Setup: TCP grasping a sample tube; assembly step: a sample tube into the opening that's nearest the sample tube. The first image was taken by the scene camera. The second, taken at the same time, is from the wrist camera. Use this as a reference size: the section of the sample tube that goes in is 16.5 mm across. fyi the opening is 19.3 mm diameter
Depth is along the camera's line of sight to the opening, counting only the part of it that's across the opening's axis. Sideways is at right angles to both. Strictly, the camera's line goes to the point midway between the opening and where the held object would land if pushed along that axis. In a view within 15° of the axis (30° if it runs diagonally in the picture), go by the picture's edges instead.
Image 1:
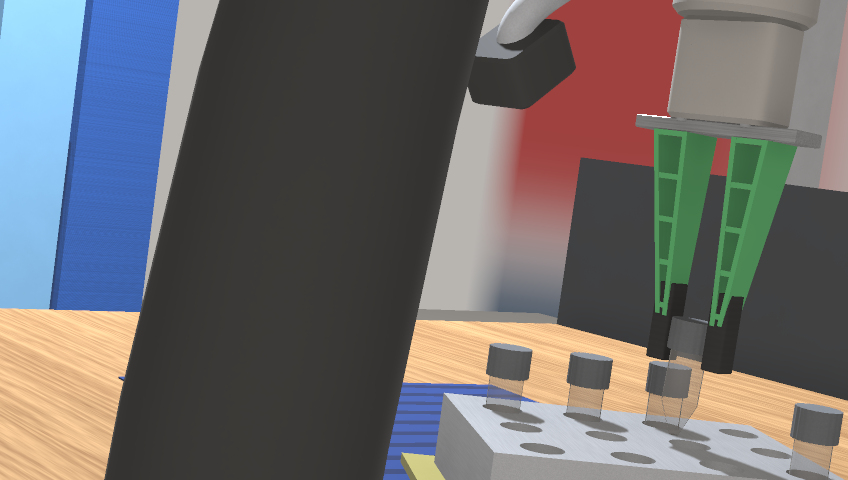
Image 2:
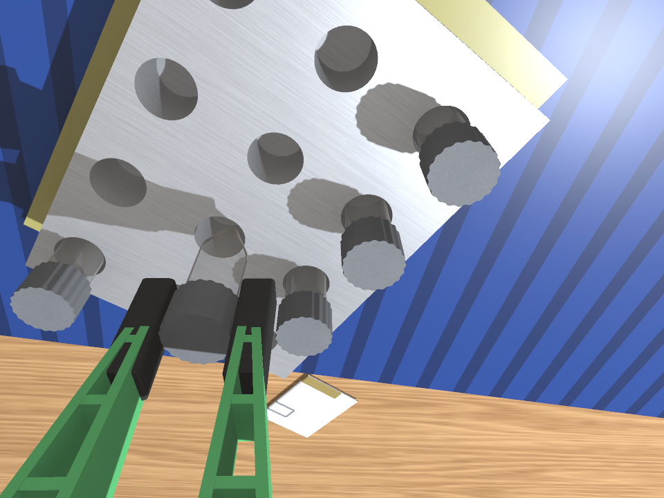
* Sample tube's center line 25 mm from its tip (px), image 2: (217, 274)
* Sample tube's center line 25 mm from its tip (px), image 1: (683, 381)
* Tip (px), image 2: (231, 230)
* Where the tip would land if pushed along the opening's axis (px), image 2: (233, 225)
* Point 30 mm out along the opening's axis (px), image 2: (203, 289)

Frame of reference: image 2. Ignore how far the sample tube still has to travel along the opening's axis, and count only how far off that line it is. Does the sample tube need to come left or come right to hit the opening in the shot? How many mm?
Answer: Left, 3.4 mm

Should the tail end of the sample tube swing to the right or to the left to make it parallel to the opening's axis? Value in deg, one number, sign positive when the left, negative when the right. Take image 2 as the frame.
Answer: -1
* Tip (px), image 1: (673, 434)

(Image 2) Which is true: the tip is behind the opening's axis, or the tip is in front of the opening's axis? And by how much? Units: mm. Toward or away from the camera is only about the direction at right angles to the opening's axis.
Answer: In front, 7.4 mm

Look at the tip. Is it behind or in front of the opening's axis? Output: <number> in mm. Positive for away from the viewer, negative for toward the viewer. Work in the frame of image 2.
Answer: -7.4
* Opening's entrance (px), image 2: (219, 237)
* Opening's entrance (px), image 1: (689, 444)
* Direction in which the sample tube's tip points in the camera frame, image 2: [0.01, -0.60, 0.80]

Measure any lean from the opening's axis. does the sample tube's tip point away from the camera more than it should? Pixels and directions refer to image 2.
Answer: no
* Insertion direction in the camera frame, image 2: [-0.02, -0.59, 0.81]
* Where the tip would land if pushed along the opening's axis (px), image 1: (672, 442)

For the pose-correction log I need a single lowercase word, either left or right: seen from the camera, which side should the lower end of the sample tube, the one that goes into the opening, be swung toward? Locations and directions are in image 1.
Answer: right
